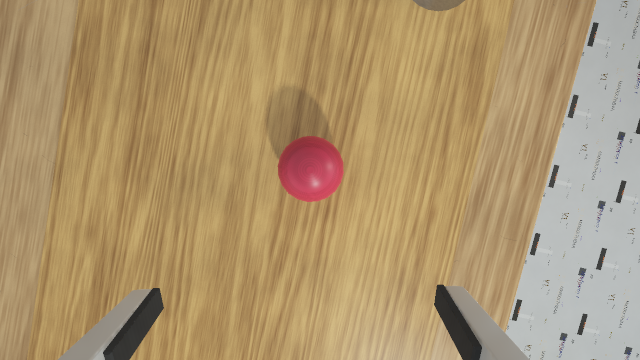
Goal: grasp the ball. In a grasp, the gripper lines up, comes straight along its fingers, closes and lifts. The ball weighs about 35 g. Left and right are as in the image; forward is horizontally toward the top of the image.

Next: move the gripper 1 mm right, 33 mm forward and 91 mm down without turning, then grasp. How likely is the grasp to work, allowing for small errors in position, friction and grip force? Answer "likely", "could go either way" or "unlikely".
unlikely

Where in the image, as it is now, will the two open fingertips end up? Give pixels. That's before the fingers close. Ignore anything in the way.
[235, 182] and [383, 181]

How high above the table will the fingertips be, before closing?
52 mm
